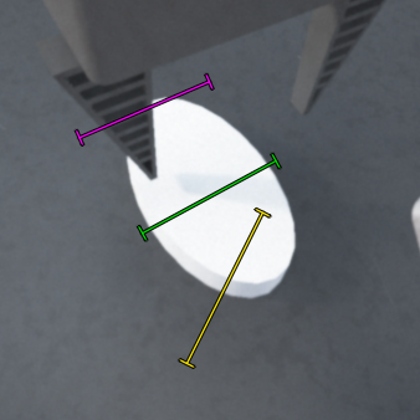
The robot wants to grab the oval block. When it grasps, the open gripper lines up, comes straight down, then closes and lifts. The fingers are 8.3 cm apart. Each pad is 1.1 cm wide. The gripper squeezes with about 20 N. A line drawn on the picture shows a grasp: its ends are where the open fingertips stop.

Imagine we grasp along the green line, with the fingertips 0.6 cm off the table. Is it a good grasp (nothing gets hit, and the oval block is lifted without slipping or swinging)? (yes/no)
yes
